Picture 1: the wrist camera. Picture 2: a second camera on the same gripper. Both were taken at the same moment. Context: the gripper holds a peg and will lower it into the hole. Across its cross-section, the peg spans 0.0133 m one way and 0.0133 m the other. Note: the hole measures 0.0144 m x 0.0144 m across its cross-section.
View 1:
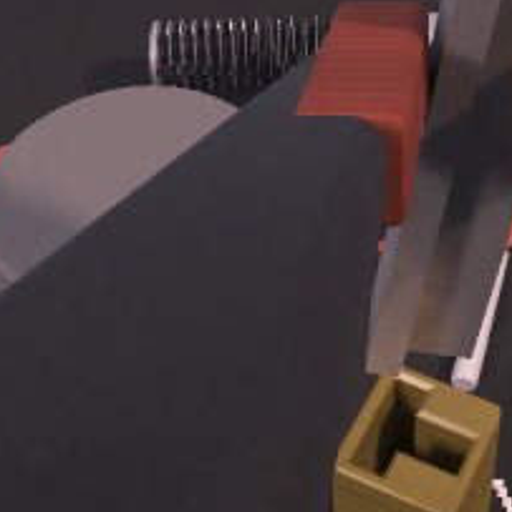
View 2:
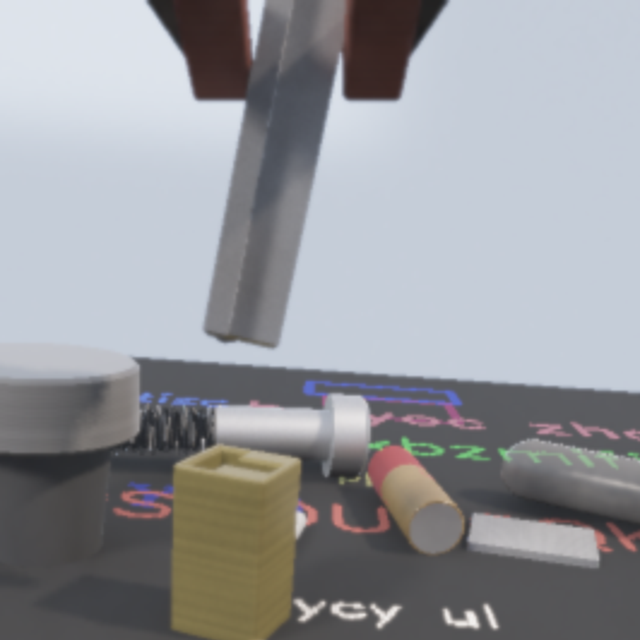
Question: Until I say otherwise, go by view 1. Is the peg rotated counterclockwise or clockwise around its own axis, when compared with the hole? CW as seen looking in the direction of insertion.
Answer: Counterclockwise
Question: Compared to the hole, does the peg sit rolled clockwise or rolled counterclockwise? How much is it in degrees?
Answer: 23° counterclockwise
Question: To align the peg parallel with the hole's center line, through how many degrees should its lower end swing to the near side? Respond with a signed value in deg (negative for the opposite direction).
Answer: -6
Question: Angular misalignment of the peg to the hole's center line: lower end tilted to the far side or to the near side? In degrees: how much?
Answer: 6° to the near side
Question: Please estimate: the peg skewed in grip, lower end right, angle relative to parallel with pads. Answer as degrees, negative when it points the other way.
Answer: -13
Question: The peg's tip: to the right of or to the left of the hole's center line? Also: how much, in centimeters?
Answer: 0.05 cm left
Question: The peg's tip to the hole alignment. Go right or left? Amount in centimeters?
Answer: 0.05 cm right
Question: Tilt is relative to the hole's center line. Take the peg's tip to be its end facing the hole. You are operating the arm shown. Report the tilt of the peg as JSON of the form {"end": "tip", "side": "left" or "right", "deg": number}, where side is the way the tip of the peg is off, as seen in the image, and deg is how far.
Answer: {"end": "tip", "side": "left", "deg": 9}
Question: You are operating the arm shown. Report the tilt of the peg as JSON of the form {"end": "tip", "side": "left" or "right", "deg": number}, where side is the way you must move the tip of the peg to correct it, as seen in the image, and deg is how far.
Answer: {"end": "tip", "side": "right", "deg": 9}
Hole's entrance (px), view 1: [418, 434]
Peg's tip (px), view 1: [419, 342]
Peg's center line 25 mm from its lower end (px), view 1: [458, 199]
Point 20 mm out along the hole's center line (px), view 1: [422, 350]
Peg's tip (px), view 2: [241, 341]
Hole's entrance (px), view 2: [239, 461]
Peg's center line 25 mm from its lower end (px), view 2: [270, 193]
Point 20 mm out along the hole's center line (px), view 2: [243, 353]
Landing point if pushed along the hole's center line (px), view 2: [236, 461]
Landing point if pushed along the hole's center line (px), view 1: [414, 435]
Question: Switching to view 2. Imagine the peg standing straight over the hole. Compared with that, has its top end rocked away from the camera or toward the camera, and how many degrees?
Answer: Away from the camera, 6 degrees.
